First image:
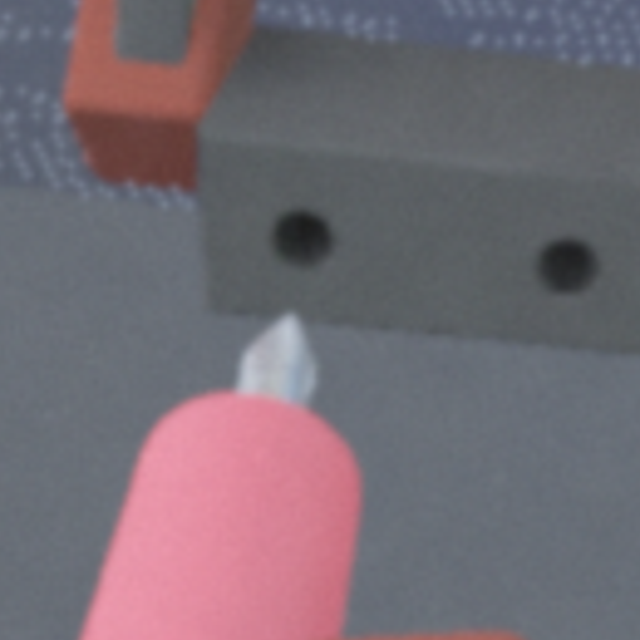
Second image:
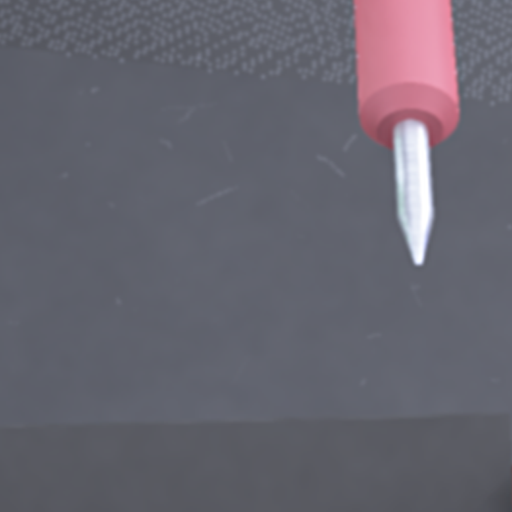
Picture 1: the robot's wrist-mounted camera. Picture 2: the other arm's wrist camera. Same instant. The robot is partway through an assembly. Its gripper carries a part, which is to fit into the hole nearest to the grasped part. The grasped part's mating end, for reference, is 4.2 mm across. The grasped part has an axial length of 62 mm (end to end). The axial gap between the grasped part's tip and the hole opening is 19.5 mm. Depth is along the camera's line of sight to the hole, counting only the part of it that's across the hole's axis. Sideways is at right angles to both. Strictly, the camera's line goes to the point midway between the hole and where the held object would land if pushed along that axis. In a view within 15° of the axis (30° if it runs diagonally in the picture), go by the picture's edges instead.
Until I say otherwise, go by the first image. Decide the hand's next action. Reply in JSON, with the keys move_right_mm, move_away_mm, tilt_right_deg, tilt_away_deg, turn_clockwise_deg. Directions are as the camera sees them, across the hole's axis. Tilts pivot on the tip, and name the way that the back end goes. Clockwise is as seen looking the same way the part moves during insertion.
{"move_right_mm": -1.1, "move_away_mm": 3.8, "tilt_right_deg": -4, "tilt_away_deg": -1, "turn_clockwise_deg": 0}
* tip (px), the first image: (291, 318)
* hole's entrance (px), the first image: (303, 241)
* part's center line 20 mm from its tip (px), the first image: (252, 483)
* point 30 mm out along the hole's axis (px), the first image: (225, 434)
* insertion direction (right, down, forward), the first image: [-0.01, -0.57, 0.82]
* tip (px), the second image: (418, 265)
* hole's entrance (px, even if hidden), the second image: (441, 432)
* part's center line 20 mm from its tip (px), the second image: (409, 120)
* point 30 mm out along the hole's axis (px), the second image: (438, 199)
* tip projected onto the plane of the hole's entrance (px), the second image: (419, 424)
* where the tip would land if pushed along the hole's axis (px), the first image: (335, 204)
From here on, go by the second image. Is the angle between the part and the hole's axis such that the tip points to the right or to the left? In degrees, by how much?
3° right
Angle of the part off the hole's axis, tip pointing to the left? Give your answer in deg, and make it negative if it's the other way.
-3
